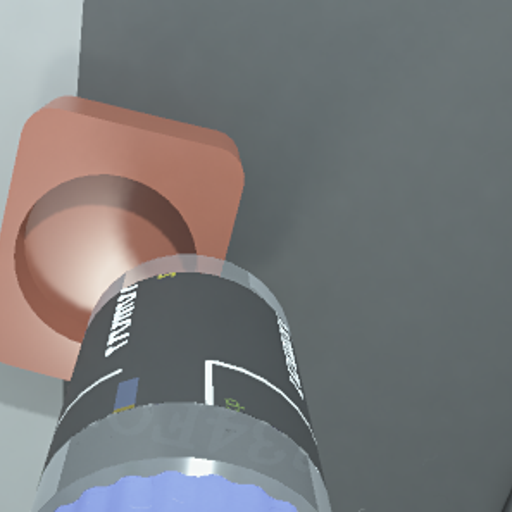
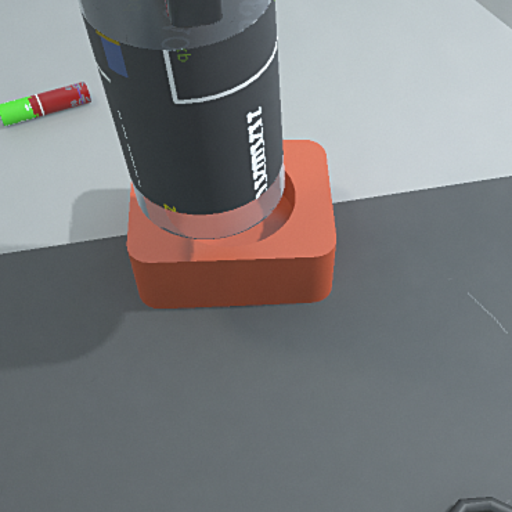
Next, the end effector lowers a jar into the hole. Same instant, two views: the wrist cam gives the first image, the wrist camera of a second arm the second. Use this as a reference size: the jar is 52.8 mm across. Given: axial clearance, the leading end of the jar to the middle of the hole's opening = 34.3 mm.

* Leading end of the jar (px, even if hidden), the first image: (188, 345)
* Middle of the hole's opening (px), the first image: (104, 263)
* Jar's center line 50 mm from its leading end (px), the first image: (184, 446)
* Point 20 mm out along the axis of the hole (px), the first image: (97, 285)
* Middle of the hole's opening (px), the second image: (230, 195)
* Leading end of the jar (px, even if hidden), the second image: (211, 185)
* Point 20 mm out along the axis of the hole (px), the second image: (227, 160)
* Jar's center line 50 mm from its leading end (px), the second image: (191, 70)
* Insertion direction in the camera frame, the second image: [-0.06, 0.54, 0.84]
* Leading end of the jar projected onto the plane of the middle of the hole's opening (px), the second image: (217, 246)
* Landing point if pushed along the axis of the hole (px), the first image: (189, 301)
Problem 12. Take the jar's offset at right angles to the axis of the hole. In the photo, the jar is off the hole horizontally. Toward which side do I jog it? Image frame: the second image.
The right side
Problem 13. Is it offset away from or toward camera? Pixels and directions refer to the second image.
Toward
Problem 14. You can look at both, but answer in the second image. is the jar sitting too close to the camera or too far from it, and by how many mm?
too close to the camera, 26.5 mm
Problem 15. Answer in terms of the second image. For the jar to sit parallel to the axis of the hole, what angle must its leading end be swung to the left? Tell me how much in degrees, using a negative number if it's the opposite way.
3
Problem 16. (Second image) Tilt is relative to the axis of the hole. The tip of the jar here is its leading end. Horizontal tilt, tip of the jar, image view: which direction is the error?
Right
